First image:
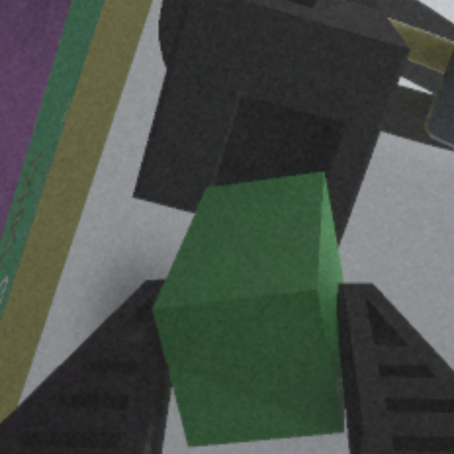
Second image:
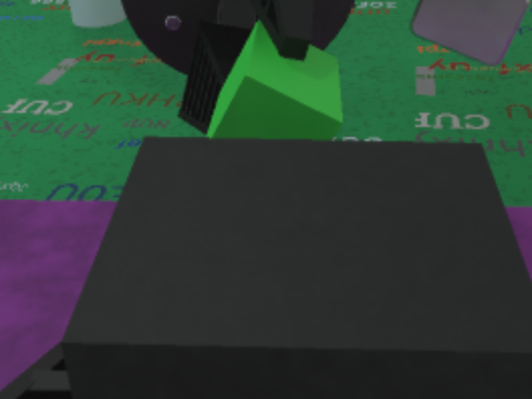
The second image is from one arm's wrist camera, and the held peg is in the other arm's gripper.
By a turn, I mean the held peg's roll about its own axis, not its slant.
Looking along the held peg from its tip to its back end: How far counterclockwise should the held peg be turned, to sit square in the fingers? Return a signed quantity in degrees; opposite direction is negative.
12

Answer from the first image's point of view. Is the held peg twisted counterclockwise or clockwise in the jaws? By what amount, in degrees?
counterclockwise, 12 degrees

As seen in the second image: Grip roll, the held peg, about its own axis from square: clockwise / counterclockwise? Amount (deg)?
clockwise, 12 degrees
